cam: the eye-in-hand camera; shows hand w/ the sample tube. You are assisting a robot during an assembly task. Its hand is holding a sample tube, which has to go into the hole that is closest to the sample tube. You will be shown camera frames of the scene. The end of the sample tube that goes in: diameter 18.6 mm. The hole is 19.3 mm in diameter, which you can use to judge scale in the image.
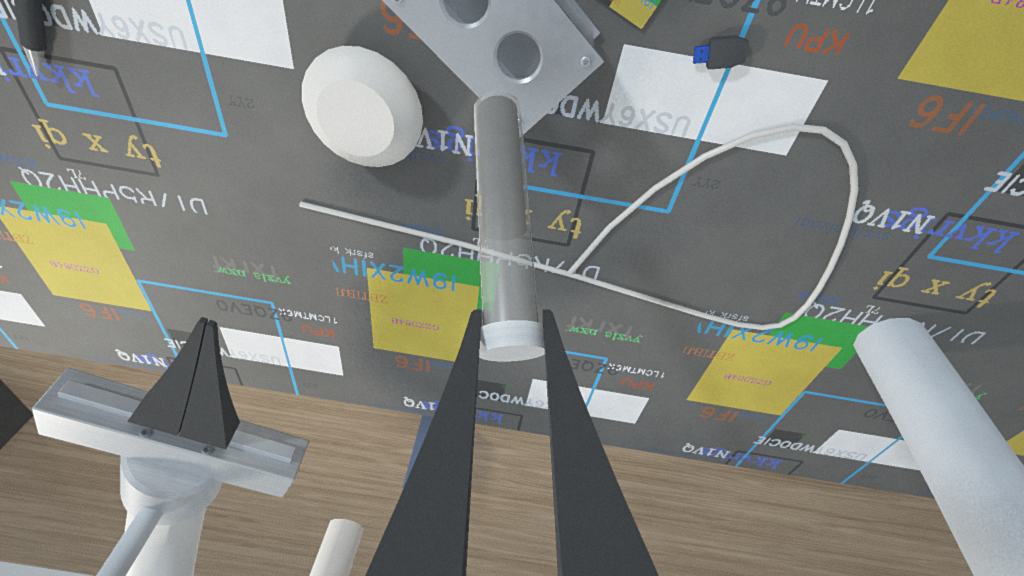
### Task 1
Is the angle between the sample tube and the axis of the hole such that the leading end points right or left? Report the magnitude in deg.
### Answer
16 degrees left
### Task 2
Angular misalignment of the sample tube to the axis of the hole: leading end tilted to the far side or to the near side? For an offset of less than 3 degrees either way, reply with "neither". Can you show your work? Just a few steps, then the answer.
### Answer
Leading end at [497, 106]
50 mm back along its center line: [504, 217]
If it were straight, that would be at [478, 167]
The difference has a component of 49.8 px to the far side
At about 2.52 px/mm, that's 49.8 / 2.52 = 19.8 mm
Its back end leans asin(19.8 / 50) = 23° that way, so its leading end points to the near side
Final answer: Near side
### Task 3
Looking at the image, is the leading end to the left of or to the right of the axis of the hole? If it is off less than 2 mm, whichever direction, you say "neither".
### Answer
Left
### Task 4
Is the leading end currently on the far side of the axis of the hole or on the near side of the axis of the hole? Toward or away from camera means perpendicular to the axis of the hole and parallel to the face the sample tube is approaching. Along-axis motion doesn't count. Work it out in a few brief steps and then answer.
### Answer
Leading end at [497, 106], hole at [518, 58]
Gap along the axis ≈ 31.5 mm
Pushed straight in, it lands at [505, 79]
Its miss has a component of 24.2 px to the far side
Scale that way ≈ 2.35 px/mm
Offset = 24.2 / 2.35 = 10.3 mm
Final answer: Far side
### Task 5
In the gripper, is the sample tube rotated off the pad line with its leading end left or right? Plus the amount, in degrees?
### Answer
4 degrees left
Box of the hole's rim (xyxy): [496, 33, 540, 80]
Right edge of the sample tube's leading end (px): [517, 109]
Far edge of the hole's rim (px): [511, 79]
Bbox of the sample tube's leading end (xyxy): [476, 91, 517, 120]
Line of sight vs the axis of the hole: 17 degrees
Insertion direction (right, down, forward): [0.10, -0.66, 0.74]
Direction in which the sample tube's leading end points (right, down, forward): [-0.06, -0.93, 0.35]
